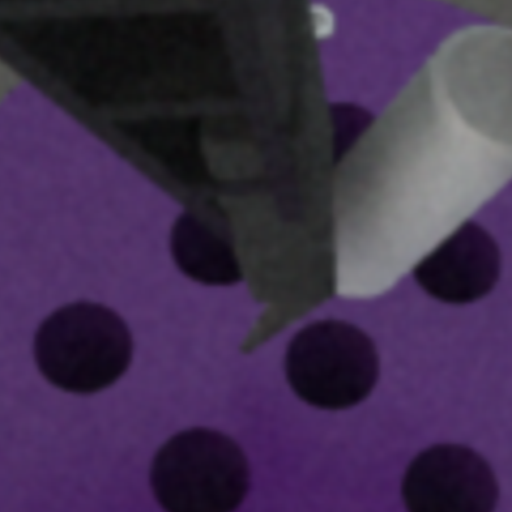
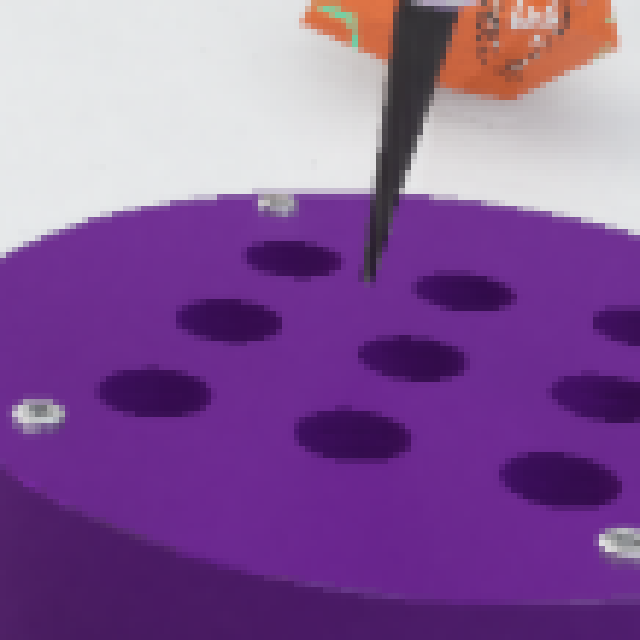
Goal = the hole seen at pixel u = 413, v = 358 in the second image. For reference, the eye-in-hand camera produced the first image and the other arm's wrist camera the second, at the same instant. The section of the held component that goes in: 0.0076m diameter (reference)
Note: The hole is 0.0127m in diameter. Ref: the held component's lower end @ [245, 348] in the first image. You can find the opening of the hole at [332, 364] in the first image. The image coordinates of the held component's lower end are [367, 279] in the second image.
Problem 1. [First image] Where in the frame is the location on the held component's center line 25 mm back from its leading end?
[306, 286]

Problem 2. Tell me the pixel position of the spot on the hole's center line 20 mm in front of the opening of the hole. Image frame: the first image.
[345, 311]

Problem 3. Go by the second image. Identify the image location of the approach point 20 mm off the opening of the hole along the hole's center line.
[429, 193]

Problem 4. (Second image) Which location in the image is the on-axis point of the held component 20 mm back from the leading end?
[399, 136]

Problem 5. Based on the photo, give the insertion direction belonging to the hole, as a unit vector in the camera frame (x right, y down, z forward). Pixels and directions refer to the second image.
[-0.08, 0.93, 0.35]

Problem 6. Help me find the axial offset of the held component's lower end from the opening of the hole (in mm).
5.2

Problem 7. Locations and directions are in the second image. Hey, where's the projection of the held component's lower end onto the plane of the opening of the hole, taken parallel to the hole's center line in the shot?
[363, 320]

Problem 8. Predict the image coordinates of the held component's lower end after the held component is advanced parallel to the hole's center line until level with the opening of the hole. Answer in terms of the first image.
[243, 361]

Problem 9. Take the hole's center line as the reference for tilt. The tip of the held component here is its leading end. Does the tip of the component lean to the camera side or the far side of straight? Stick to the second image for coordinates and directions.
It leans to the far side, by 13°.

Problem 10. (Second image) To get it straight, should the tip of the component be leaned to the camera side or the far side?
Lean it 13° to the camera side.

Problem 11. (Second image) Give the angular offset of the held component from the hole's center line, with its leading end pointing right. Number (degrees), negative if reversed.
-6

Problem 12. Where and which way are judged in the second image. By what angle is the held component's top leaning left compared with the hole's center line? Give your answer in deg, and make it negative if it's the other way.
-6

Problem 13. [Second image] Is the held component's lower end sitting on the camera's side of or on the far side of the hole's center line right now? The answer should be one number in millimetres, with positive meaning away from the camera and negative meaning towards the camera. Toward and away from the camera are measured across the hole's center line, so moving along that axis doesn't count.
9.6
